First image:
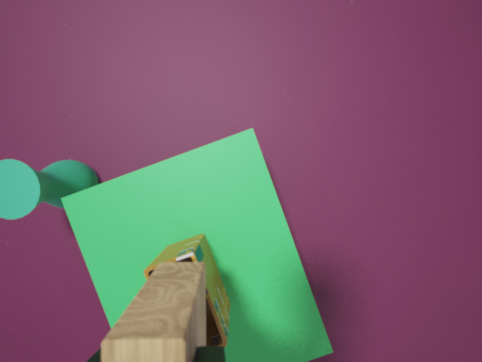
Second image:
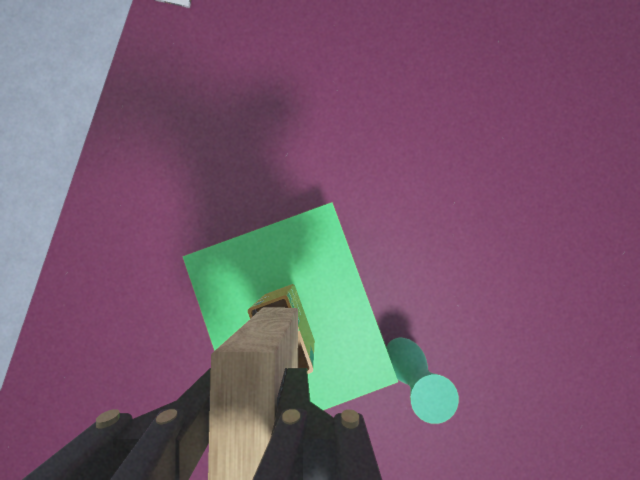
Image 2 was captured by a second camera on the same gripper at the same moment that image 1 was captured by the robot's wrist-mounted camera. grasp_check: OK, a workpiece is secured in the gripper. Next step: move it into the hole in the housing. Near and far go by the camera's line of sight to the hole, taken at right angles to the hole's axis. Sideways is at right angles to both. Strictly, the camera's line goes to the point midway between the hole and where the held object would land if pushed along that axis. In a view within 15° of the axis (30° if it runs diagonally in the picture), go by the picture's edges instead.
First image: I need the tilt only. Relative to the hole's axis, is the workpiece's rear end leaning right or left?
Right

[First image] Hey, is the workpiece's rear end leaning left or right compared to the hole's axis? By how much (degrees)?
Right, 2°

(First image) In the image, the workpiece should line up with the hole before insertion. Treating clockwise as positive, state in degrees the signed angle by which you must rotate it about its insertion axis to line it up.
-20°

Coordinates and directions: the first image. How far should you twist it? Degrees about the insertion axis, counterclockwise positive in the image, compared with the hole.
+20

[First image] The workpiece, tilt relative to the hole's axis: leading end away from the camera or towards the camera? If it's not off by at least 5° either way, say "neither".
neither

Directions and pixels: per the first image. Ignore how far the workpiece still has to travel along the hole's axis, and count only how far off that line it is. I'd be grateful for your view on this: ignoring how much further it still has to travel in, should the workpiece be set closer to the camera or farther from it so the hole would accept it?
farther

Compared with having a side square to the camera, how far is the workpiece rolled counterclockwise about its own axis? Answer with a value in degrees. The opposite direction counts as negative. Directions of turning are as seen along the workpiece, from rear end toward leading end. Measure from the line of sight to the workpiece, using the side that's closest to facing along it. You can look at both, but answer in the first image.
19
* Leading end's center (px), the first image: (182, 309)
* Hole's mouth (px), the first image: (185, 307)
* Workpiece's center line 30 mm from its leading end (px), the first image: (167, 353)
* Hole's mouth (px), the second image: (280, 340)
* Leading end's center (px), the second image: (279, 346)
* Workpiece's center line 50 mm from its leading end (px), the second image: (248, 407)
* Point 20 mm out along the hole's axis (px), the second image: (273, 356)
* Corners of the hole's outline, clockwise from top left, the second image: (250, 310), (284, 298), (310, 369), (275, 382)
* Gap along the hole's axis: 4.7 mm
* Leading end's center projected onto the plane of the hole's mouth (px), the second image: (280, 342)
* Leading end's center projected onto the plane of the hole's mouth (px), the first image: (184, 304)
